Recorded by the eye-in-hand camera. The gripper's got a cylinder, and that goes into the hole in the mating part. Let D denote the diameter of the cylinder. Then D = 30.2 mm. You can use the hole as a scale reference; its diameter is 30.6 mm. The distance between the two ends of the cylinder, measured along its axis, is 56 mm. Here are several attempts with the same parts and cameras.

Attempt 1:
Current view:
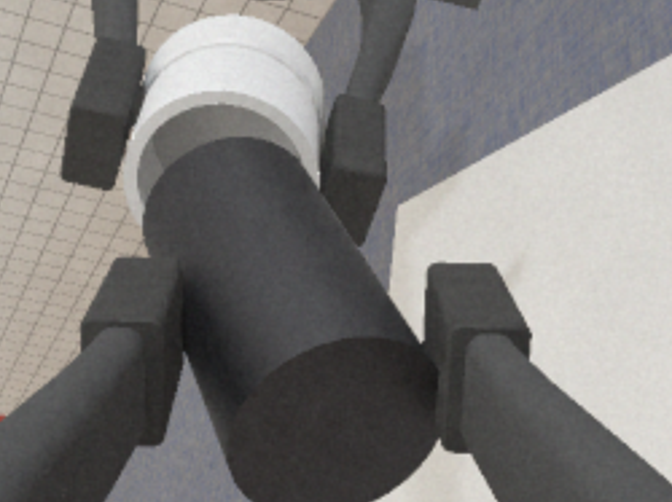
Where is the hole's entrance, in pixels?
(221, 182)

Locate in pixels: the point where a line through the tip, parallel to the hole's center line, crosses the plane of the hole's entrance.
(235, 179)

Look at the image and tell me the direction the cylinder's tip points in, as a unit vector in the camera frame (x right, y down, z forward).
[-0.28, -0.52, 0.81]

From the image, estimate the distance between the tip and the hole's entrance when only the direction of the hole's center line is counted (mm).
14.8

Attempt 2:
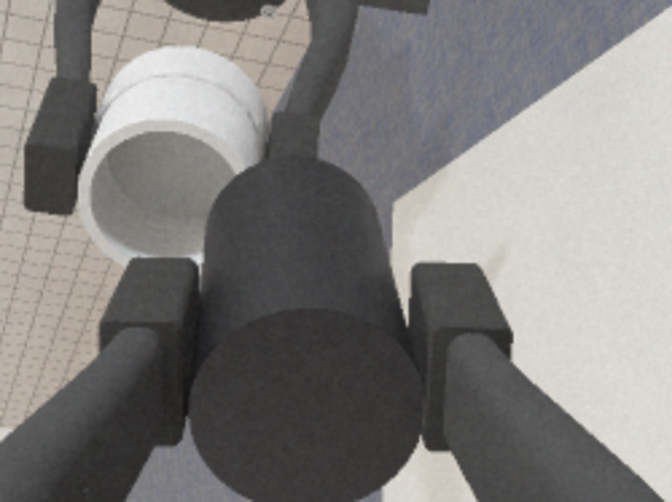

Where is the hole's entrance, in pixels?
(166, 201)

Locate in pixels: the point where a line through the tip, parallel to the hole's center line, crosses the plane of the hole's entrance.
(294, 164)

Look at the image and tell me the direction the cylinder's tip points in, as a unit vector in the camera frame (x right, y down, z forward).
[-0.01, -0.40, 0.92]

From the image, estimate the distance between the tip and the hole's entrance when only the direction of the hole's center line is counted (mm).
30.7

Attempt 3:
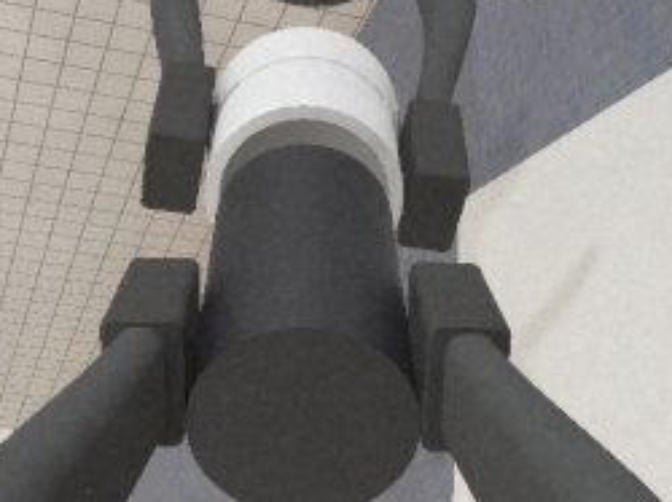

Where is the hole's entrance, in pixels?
(303, 198)

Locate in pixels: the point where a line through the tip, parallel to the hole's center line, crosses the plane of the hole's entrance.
(303, 198)

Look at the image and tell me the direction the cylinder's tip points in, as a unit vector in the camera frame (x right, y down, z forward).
[0.03, -0.48, 0.88]

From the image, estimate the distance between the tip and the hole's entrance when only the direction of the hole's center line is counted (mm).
10.5
